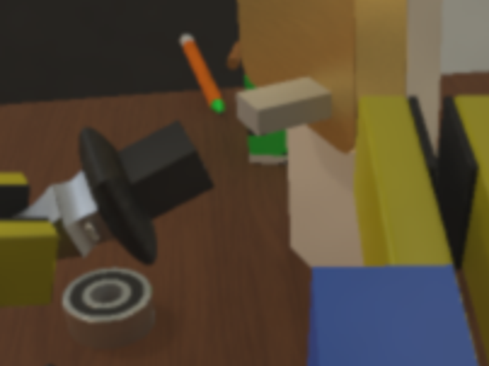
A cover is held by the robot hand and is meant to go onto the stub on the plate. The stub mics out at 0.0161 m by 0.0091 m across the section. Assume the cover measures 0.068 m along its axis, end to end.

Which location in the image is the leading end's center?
(196, 152)
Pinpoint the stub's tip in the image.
(247, 114)
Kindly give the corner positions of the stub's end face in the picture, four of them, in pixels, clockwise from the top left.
(236, 92), (257, 110), (258, 136), (237, 118)
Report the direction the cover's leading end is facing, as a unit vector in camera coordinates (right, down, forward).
[0.88, -0.46, 0.12]
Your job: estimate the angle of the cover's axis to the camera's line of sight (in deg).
88 degrees
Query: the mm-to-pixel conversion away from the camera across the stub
1.1
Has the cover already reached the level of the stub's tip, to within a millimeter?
No
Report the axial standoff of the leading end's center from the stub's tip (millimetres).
24.9 mm
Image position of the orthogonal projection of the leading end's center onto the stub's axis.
(174, 131)
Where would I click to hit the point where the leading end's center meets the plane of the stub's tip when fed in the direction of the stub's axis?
(273, 133)
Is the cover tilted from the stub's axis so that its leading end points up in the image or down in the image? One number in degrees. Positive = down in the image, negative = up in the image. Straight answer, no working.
-14
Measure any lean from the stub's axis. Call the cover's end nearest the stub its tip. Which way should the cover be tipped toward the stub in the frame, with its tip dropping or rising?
dropping
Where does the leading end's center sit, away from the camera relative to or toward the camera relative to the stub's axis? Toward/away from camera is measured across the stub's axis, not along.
Toward
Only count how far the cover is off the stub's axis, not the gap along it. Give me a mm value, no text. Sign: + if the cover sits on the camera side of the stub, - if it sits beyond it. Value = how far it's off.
17.6
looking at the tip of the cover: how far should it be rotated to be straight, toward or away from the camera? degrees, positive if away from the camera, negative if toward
+15°
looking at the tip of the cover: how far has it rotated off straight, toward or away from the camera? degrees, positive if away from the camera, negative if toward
-15°
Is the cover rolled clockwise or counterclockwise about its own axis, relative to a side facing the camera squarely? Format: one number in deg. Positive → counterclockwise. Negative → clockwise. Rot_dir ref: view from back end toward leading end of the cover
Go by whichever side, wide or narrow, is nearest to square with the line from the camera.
-30
